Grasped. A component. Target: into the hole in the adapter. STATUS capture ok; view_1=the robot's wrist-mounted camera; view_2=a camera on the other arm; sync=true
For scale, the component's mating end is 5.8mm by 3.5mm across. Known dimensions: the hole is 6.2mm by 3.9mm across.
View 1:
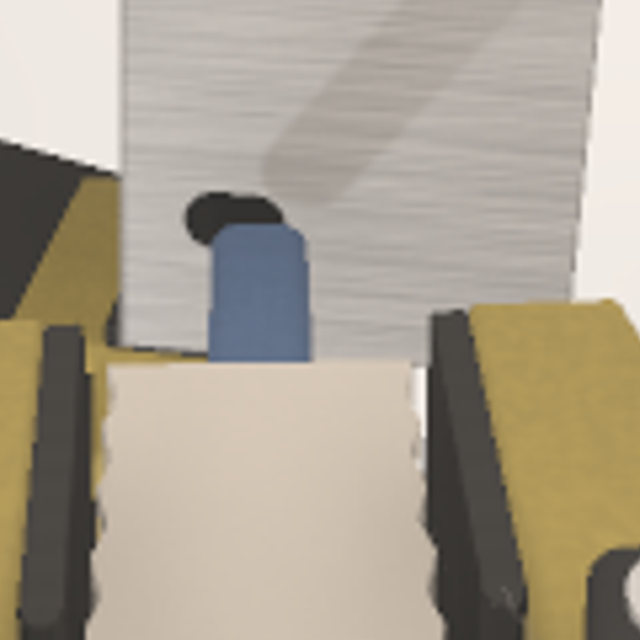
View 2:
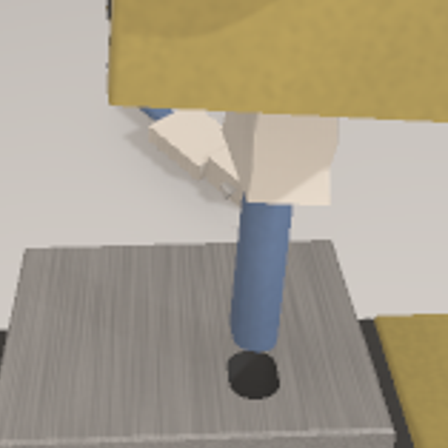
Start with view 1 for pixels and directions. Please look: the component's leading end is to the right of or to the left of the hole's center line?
Right
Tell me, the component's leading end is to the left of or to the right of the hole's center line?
Right
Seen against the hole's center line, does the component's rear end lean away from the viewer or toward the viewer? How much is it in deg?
Away, 4°
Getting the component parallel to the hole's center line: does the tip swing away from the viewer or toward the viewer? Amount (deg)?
Away, 4°
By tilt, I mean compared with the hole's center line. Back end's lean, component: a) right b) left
a
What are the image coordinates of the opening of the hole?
(234,221)
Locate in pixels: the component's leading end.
(259,246)
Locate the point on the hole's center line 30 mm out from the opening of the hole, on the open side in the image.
(163,543)
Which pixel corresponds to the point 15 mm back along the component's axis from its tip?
(261,414)
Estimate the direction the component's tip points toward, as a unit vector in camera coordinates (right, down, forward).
[-0.02, -0.46, 0.89]
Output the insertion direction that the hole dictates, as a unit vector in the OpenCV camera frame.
[0.08, -0.37, 0.93]
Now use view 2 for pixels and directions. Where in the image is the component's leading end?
(252,334)
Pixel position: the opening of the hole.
(253,374)
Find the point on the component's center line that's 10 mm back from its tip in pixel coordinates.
(265,216)
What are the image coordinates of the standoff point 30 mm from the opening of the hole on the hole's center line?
(260,4)
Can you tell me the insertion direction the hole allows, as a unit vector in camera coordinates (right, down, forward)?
[0.01, 0.91, 0.41]
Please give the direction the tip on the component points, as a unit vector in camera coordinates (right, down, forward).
[-0.08, 0.95, 0.31]
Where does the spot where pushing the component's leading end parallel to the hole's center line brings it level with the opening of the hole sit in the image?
(252,360)
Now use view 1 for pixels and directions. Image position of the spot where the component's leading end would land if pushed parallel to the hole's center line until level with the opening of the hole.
(263,225)
